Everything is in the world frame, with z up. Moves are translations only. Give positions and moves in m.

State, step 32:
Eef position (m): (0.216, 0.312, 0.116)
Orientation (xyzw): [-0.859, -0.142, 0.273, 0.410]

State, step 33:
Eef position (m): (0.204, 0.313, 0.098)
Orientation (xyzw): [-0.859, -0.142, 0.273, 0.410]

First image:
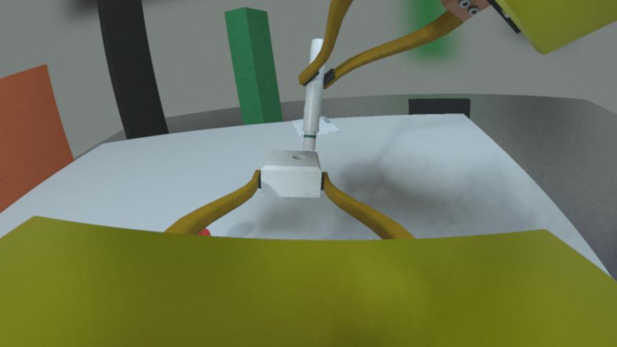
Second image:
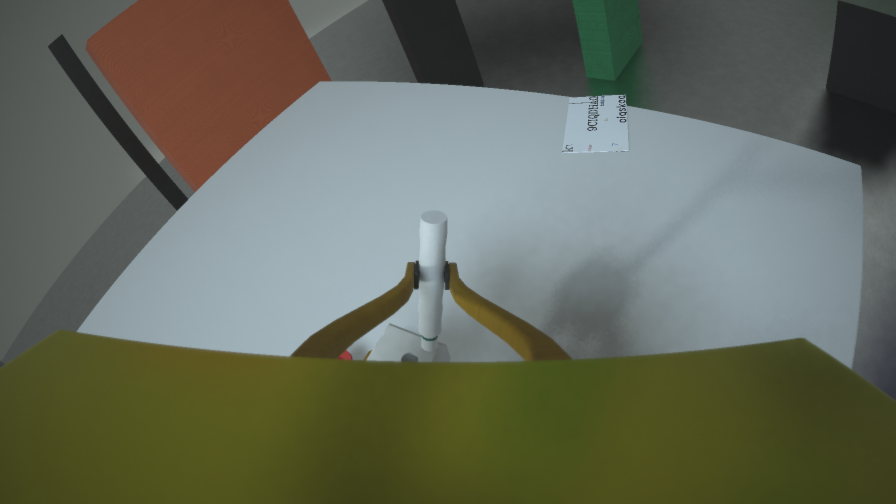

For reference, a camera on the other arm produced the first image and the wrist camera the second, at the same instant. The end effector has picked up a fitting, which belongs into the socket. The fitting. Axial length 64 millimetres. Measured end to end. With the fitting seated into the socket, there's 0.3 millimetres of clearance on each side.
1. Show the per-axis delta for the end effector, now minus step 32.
(-0.012, 0.001, -0.018)
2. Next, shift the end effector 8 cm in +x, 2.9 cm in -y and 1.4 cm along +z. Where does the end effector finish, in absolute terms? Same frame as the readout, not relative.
(0.284, 0.284, 0.112)
